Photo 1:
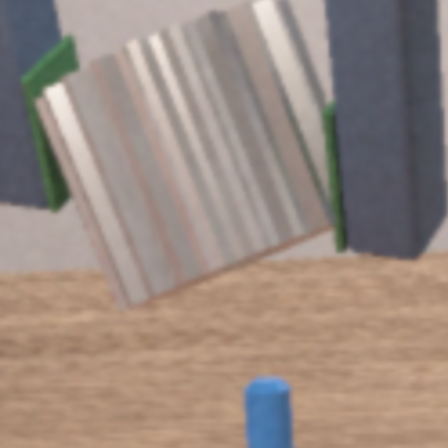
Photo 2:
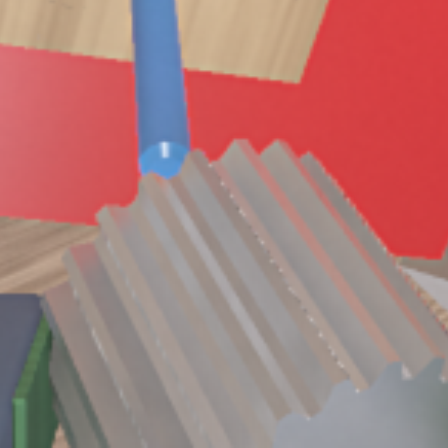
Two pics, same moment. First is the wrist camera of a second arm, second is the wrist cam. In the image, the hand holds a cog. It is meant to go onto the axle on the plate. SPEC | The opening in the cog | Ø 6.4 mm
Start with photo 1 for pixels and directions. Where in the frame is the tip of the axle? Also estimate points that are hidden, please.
(266, 379)
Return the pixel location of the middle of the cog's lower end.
(244, 262)
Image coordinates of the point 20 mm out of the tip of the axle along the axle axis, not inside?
(256, 196)
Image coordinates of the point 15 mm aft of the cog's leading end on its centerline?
(193, 131)
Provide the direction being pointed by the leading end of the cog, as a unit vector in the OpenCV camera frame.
[0.37, 0.92, 0.15]
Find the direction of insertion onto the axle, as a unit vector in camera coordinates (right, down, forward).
[0.05, 0.95, 0.30]
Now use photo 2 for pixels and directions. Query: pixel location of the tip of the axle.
(166, 170)
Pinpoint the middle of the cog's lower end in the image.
(195, 280)
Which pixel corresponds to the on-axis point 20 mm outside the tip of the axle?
(180, 353)
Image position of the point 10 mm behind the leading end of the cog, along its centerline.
(247, 371)
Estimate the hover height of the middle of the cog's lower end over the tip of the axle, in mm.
13.0
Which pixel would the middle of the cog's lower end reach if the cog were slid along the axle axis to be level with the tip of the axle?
(185, 169)
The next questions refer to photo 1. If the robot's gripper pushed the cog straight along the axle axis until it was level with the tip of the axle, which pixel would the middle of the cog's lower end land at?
(251, 379)
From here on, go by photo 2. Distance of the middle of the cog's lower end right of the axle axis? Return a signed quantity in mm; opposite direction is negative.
+1.9
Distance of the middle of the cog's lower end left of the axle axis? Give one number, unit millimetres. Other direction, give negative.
-1.9
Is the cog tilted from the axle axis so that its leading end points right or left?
left
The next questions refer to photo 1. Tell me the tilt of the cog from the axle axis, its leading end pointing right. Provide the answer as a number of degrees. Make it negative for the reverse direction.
+18.6
